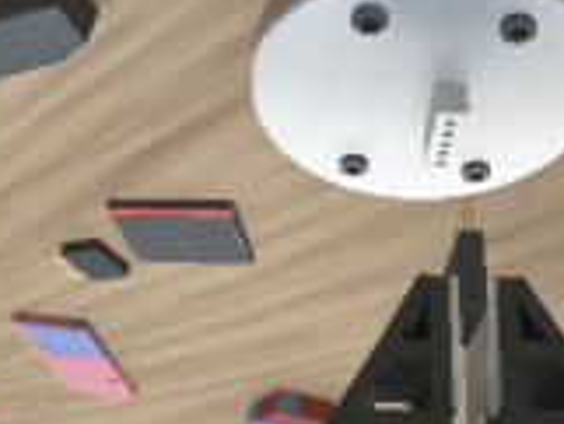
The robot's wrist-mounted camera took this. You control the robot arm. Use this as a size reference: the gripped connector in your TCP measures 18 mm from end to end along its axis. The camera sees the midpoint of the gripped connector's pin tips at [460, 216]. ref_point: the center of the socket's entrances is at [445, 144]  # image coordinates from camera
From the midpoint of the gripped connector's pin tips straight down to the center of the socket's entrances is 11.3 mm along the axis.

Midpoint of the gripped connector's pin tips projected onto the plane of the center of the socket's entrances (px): [457, 154]
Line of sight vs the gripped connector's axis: 58 deg
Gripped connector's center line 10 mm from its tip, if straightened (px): [463, 276]

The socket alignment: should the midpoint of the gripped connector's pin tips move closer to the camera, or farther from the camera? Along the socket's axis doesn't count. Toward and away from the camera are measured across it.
Closer
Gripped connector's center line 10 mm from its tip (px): [463, 276]
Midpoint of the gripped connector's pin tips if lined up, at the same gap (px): [448, 206]
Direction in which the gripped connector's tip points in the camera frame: [0.09, -0.69, 0.72]
